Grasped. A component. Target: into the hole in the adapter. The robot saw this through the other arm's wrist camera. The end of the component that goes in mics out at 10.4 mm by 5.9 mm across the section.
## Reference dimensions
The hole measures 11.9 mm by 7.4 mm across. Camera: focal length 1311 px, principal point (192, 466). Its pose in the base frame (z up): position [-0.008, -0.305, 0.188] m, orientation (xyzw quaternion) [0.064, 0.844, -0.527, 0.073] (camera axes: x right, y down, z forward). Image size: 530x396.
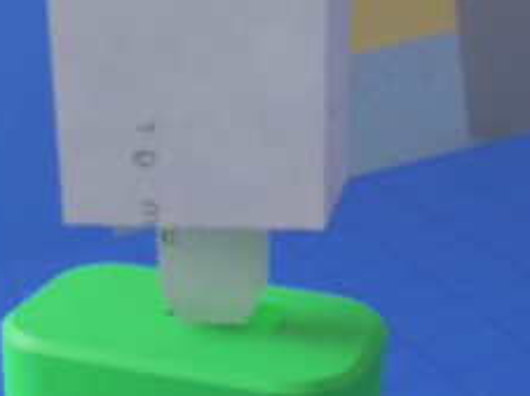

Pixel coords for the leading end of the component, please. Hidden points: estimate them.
(215, 316)
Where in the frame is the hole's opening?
(227, 310)
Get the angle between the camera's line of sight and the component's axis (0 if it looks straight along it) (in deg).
72°
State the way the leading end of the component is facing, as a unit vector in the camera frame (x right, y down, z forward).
[0.03, 0.91, 0.42]
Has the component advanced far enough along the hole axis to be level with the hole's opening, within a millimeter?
Yes
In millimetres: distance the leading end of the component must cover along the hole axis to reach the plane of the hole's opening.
1 mm
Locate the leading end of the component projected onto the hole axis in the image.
(227, 302)
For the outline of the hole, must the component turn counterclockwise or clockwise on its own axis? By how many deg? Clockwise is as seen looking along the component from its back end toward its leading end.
Clockwise, 8°
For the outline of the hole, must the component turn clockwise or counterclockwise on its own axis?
Clockwise
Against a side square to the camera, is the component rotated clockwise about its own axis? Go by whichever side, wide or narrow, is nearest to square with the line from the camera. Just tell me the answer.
Yes
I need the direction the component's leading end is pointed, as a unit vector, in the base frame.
[0.16, 0.02, -0.99]
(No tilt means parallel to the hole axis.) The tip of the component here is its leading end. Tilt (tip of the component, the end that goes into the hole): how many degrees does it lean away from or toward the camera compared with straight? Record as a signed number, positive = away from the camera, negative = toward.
-4°
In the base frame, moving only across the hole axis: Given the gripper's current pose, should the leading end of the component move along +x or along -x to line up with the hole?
-x
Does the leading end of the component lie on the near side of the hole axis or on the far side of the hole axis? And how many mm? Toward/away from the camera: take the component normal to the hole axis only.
Near side, 4 mm
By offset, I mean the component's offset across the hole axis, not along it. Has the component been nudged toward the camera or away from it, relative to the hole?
Toward it
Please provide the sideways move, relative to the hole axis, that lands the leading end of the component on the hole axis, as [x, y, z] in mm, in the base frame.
[-1.5, -4.0, -0.1]
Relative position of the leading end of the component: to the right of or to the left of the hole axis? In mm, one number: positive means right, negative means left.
-1
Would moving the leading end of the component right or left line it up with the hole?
Right
